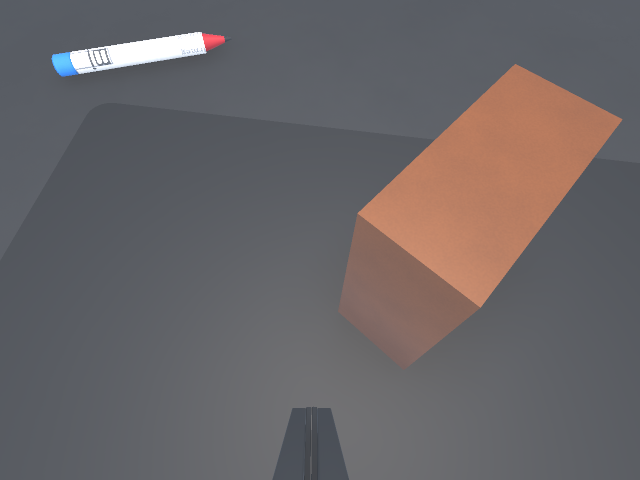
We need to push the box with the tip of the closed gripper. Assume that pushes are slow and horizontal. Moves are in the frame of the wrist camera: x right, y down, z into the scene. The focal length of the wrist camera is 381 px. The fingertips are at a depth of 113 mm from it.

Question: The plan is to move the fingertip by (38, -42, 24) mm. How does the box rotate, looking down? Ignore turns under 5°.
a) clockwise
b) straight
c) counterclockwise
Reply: b
